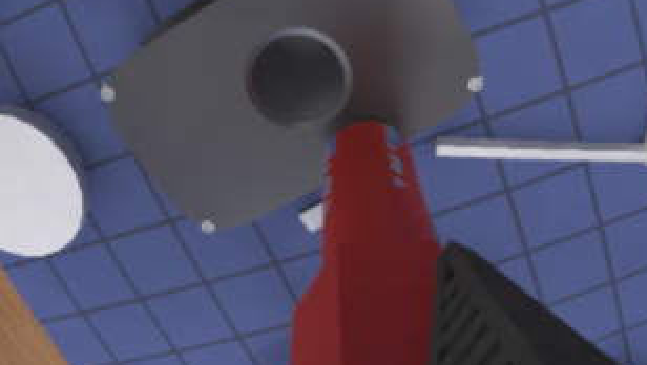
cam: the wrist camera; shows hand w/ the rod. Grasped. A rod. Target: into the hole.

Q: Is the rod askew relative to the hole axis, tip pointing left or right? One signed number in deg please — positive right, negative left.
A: -2
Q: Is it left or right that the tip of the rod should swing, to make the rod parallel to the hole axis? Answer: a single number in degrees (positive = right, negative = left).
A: 2
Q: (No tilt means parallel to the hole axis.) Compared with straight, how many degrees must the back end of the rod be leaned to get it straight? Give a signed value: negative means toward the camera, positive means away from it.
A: +2°
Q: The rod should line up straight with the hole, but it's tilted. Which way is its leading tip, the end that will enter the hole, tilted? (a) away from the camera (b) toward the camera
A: a
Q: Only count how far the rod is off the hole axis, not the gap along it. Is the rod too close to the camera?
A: No.
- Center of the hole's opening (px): (297, 79)
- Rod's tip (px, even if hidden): (367, 159)
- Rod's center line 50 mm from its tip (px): (380, 262)
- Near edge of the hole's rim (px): (300, 35)
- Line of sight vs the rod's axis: 26°
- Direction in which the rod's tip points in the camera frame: [-0.08, -0.27, 0.96]
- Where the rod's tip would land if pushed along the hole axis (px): (366, 149)
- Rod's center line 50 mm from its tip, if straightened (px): (372, 268)
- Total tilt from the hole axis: 3°
